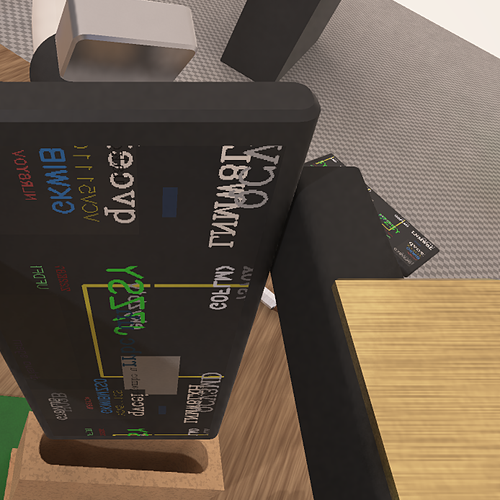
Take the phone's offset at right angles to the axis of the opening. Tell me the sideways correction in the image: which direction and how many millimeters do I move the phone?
Right, 2.8 mm
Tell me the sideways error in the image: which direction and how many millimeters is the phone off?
Left, 2.8 mm
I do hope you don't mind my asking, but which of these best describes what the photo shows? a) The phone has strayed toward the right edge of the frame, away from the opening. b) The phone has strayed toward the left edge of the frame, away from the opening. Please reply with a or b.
b
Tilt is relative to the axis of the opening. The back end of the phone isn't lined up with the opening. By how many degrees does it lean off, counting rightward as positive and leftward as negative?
-17.7°
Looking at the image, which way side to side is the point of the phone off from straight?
Right
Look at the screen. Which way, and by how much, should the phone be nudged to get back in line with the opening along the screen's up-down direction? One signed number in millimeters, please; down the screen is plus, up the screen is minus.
+3.2 mm
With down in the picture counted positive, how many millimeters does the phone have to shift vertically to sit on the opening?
3.2 mm
